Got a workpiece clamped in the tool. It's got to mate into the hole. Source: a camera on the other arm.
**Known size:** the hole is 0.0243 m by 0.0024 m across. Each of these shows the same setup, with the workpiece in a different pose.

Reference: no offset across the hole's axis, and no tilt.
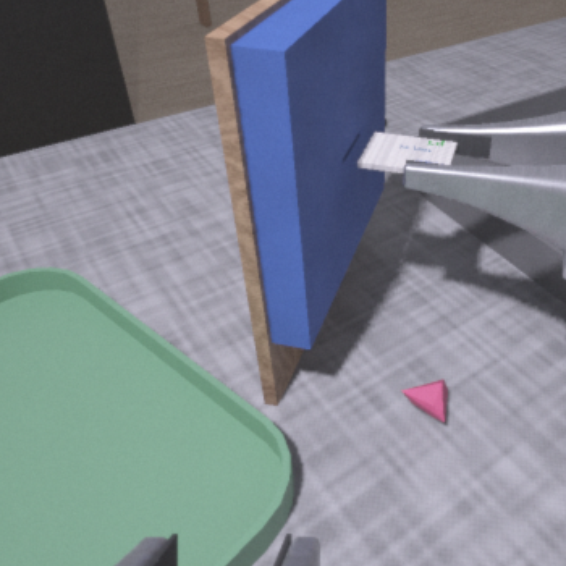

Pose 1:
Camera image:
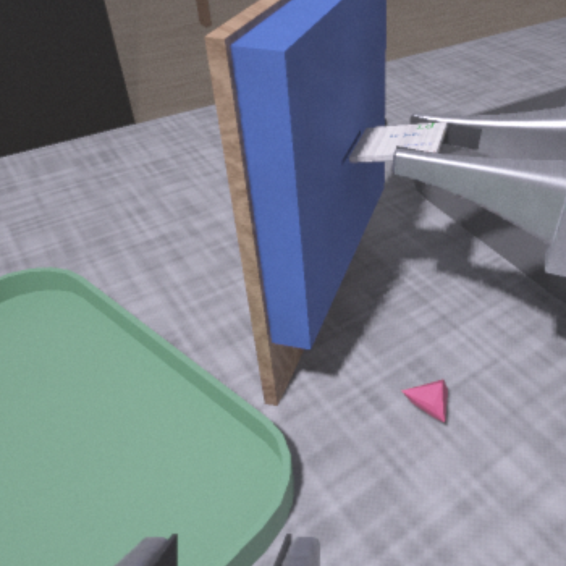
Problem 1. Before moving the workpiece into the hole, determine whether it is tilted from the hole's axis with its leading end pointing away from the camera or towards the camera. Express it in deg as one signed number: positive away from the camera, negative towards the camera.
6
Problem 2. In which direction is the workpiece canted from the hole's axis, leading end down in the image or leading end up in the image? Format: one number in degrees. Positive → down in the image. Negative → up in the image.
11
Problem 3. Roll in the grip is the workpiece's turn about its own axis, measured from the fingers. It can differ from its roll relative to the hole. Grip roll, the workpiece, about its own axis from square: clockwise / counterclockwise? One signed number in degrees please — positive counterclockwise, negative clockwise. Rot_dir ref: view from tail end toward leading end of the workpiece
0
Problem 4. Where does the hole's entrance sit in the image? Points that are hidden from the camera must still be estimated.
(351, 146)
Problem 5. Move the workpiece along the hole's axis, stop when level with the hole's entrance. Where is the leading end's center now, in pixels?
(353, 144)
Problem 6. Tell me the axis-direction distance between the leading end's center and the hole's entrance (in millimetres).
1.8 mm

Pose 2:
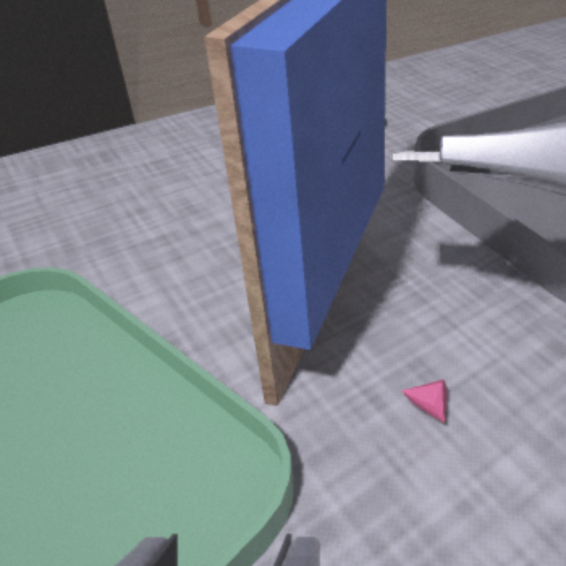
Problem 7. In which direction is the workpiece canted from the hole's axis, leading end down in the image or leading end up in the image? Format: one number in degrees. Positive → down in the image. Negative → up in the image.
7
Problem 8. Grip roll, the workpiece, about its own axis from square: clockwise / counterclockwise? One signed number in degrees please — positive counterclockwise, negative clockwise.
10
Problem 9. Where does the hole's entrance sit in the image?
(351, 146)
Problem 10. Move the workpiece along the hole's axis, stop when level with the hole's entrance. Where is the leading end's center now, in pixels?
(350, 149)
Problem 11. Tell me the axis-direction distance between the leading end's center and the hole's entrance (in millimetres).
18.2 mm

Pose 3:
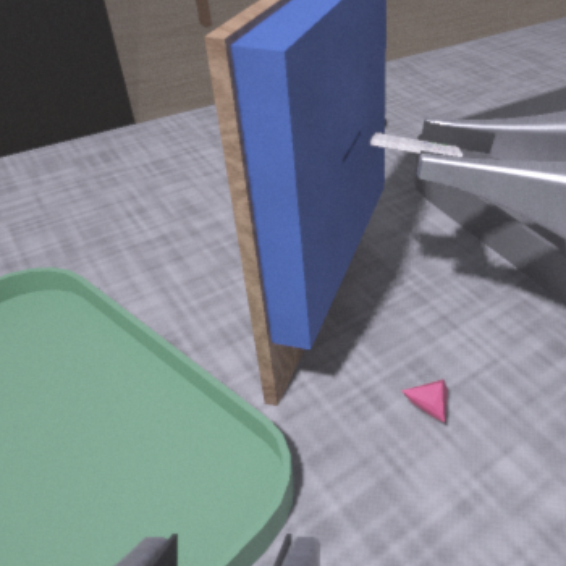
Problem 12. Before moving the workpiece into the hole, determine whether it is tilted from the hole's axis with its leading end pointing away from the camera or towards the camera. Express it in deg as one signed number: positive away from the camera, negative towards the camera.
-10
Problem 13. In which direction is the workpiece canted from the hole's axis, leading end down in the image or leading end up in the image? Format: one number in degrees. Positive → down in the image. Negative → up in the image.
-2
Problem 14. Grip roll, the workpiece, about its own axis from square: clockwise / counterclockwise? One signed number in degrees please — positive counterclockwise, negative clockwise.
-23
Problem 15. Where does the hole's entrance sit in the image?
(351, 146)
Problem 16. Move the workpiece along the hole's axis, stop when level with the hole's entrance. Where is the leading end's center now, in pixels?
(351, 135)
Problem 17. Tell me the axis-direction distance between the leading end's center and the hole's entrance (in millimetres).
8.3 mm

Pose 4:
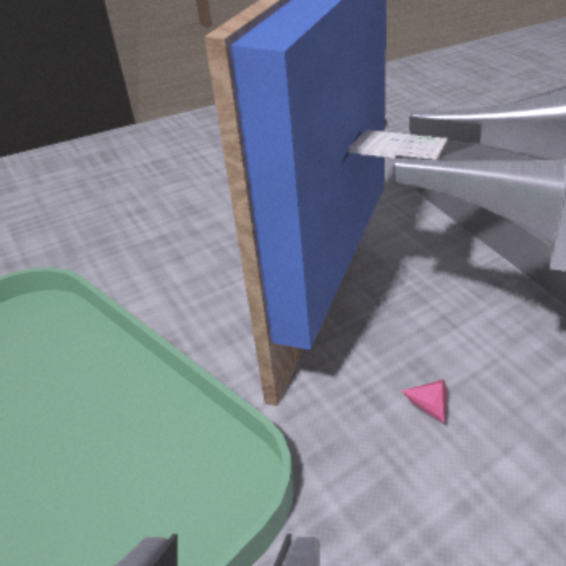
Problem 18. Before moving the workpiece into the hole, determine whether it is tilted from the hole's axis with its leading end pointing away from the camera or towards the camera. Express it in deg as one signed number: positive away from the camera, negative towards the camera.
1
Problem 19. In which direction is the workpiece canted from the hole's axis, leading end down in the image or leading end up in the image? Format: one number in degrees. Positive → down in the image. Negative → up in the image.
1
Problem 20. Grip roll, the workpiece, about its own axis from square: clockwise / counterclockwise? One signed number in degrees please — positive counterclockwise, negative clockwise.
-22
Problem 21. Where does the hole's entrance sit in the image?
(351, 146)
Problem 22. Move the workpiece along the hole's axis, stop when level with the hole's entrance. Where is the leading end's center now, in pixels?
(354, 140)
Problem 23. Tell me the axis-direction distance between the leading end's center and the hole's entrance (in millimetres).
1.4 mm

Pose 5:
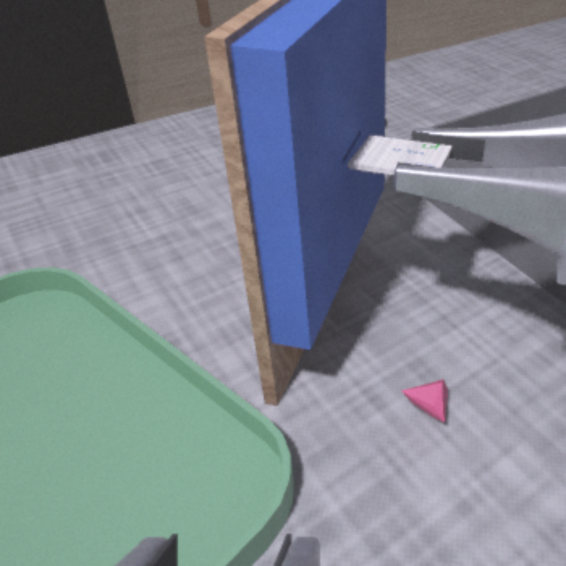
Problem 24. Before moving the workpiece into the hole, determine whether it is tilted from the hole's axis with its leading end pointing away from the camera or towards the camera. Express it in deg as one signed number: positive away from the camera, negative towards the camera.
5
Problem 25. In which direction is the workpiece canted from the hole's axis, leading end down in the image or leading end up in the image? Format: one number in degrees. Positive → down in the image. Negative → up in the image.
0
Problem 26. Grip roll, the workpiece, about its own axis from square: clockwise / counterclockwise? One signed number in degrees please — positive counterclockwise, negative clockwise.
0
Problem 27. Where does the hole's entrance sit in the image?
(351, 146)
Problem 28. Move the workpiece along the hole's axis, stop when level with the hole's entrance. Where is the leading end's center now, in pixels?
(349, 149)
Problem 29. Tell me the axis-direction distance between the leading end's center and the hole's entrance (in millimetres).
3.5 mm

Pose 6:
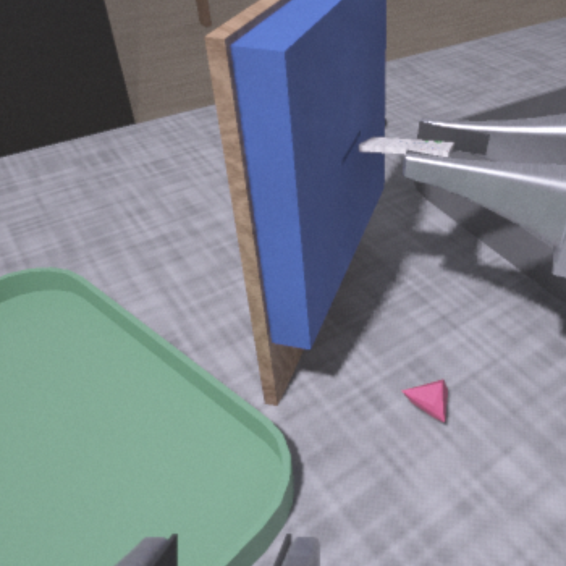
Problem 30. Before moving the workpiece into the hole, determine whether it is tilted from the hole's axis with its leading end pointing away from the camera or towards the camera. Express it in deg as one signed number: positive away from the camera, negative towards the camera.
-1
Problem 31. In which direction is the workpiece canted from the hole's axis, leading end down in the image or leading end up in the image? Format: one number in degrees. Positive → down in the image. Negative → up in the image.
3
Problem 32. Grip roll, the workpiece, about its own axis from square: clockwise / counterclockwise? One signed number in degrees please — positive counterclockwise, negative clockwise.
-20
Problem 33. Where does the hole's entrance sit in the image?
(351, 146)
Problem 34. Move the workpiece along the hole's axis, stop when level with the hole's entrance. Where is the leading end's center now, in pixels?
(354, 142)
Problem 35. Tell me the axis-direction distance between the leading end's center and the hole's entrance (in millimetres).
4.4 mm

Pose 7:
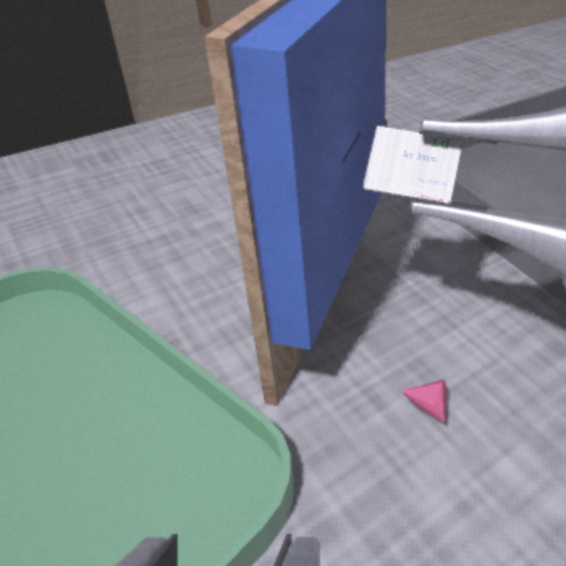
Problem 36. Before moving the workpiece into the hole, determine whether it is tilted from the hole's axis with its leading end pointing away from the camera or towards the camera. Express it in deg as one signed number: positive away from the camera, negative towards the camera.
0
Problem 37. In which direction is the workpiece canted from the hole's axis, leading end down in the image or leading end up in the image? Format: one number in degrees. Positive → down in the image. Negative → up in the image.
-2
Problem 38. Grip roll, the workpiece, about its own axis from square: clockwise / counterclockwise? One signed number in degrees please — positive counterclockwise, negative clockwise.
-20
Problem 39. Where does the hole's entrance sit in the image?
(351, 146)
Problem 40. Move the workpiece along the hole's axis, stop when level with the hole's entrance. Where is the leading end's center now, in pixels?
(349, 154)
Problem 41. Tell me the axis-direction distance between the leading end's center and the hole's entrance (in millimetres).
8.0 mm
